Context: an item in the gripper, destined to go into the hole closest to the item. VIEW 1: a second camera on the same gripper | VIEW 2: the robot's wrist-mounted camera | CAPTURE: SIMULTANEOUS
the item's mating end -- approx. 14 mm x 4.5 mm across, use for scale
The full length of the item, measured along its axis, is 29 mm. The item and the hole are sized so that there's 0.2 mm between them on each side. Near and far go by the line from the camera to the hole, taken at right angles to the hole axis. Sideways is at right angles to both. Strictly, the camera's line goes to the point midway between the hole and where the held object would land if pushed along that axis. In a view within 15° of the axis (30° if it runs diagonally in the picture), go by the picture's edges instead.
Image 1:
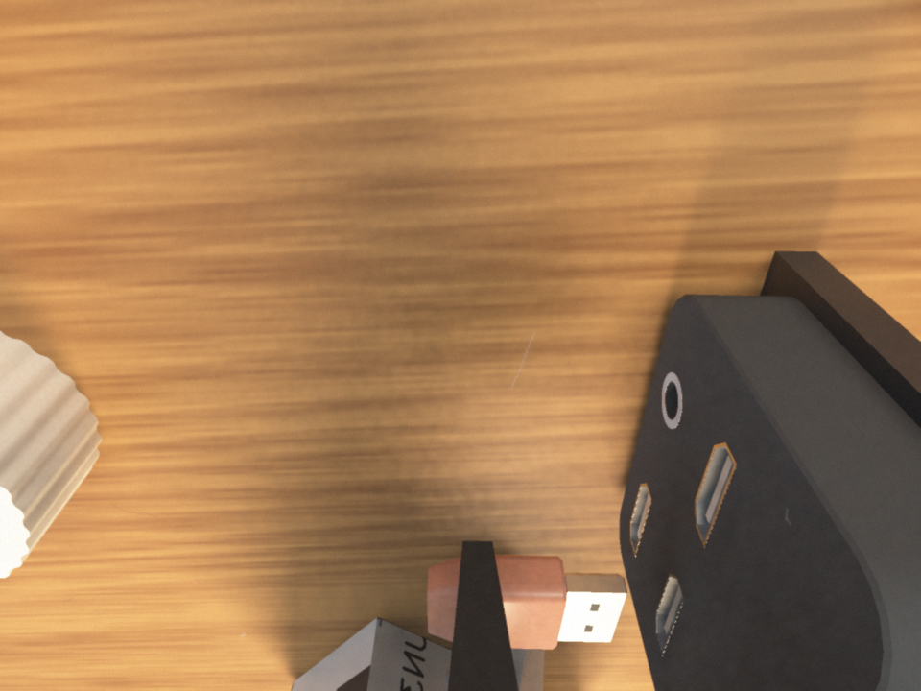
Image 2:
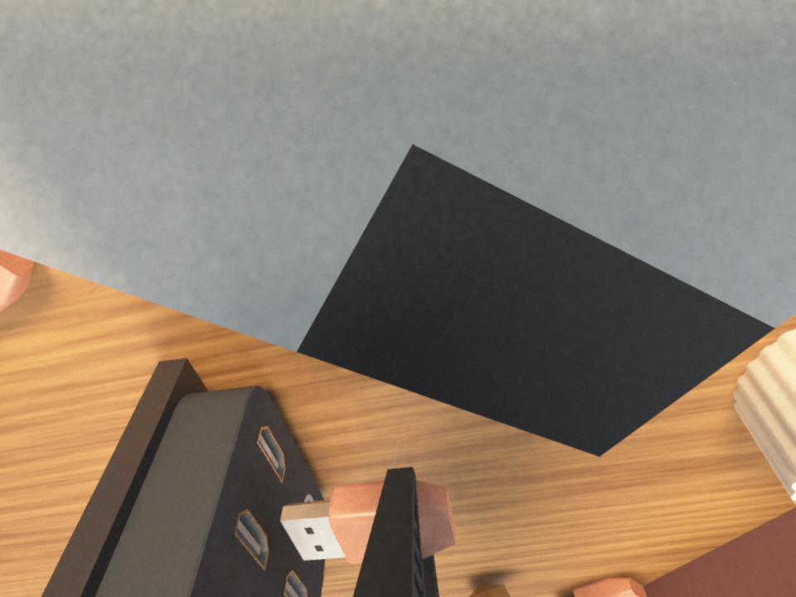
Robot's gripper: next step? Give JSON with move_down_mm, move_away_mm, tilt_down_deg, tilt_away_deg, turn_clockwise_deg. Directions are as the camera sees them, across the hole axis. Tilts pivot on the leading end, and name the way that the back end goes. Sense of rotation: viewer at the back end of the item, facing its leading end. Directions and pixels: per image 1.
{"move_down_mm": 0.6, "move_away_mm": -0.5, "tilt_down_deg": 0, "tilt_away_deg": 0, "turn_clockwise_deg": -3}
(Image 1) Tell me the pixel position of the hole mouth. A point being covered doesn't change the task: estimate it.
[667, 610]
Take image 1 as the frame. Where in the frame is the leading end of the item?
[616, 604]
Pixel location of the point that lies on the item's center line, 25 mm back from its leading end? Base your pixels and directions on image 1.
[455, 601]
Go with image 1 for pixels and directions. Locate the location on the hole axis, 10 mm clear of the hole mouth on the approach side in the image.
[602, 609]
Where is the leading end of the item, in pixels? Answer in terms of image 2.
[293, 529]
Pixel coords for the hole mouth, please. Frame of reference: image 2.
[253, 537]
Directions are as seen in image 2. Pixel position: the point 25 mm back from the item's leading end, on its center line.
[428, 518]
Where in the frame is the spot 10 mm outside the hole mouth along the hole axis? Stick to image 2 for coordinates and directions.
[305, 533]
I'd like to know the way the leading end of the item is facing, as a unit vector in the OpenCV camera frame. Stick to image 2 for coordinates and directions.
[-0.98, 0.14, 0.12]
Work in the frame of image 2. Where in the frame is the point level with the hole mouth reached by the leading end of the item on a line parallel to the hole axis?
[254, 532]
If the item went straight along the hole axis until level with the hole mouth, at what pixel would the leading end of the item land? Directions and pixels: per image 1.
[666, 605]
